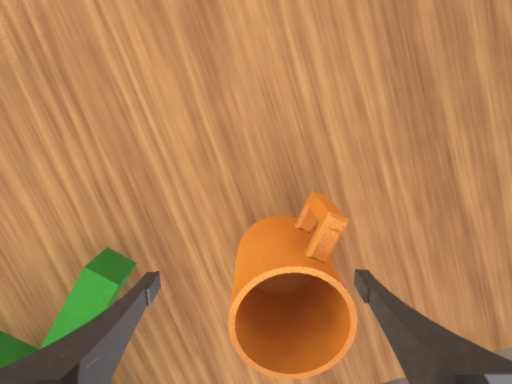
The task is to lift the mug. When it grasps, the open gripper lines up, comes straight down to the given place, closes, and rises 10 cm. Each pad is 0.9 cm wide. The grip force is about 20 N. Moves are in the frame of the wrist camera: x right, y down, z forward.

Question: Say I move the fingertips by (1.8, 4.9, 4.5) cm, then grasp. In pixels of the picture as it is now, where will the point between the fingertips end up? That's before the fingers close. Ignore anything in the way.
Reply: (285, 334)

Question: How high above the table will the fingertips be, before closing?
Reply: 5.5 cm

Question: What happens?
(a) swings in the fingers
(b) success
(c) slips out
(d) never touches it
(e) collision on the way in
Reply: c
